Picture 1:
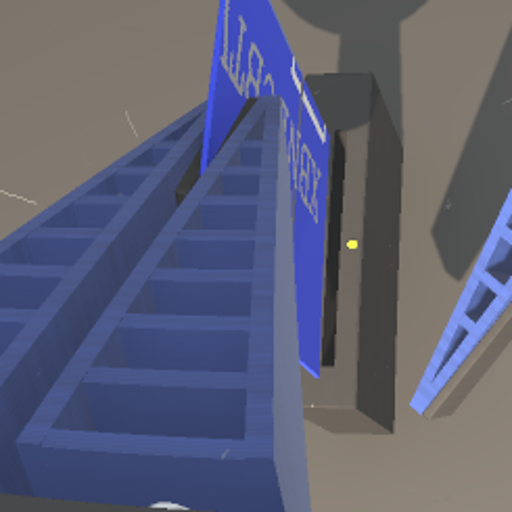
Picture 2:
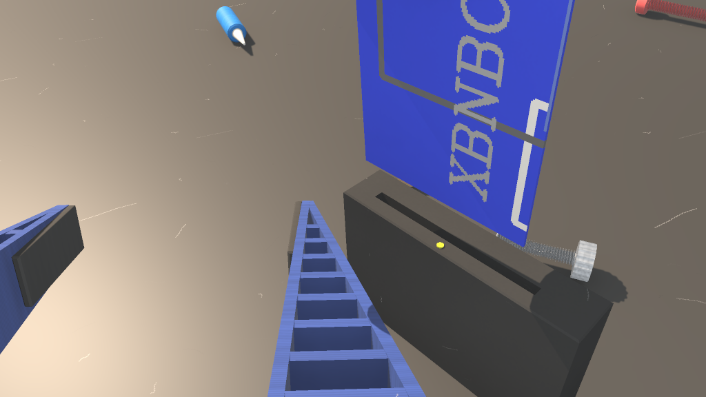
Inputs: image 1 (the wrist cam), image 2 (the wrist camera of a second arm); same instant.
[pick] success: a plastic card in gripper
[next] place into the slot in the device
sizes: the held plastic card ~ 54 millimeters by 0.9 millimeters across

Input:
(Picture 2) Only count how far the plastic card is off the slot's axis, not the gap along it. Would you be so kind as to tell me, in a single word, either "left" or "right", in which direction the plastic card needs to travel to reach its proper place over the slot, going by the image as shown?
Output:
right
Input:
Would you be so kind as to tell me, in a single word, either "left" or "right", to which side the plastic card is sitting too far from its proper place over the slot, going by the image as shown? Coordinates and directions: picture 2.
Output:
left
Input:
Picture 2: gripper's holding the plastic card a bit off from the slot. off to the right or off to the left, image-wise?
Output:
to the left
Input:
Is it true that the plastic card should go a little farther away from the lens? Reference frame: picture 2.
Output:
No
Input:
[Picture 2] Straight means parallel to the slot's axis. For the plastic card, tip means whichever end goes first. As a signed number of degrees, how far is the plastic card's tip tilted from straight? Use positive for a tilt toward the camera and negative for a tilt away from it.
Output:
-2°
